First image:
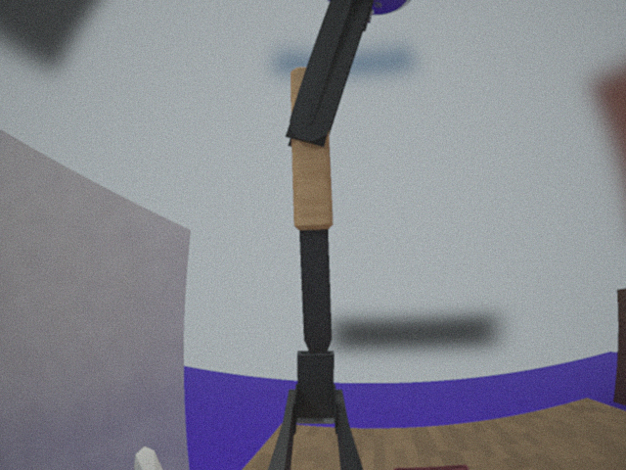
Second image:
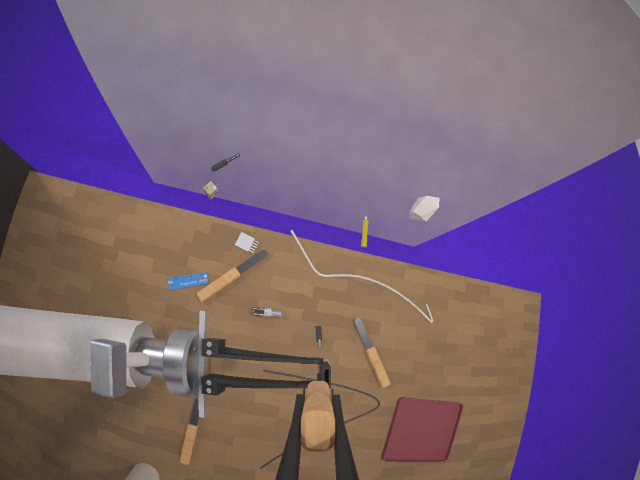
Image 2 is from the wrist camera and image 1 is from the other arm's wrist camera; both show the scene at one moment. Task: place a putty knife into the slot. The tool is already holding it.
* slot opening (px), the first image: (315, 352)
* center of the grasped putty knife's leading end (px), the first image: (318, 353)
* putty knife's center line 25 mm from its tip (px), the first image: (316, 306)
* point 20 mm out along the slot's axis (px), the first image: (315, 316)
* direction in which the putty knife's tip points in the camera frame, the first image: [0.04, 1.00, -0.03]
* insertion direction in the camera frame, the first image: [0.00, 1.00, -0.08]
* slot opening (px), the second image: (326, 378)
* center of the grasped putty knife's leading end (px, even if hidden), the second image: (318, 380)
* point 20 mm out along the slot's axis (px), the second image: (328, 382)
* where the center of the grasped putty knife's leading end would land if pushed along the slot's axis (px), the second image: (318, 379)
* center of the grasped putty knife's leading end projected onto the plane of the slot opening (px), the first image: (318, 357)
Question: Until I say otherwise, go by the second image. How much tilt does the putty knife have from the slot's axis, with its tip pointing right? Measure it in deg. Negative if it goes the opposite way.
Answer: 3
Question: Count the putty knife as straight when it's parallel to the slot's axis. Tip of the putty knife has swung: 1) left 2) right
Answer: 2
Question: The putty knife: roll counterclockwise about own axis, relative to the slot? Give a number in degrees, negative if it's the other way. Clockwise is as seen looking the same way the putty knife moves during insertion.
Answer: 0
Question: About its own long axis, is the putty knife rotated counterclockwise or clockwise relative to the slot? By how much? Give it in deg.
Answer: 0 degrees
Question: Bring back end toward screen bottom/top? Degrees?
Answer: Toward screen bottom, 2°
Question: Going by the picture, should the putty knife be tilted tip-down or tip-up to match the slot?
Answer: tip-up
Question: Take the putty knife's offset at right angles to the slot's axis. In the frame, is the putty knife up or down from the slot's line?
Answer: It's down from the line in the frame.
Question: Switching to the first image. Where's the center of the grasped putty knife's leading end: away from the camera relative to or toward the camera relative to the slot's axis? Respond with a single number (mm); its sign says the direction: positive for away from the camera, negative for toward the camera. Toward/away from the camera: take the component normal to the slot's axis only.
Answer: -7.0
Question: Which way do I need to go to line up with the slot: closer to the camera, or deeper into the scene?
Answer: Deeper into the scene.
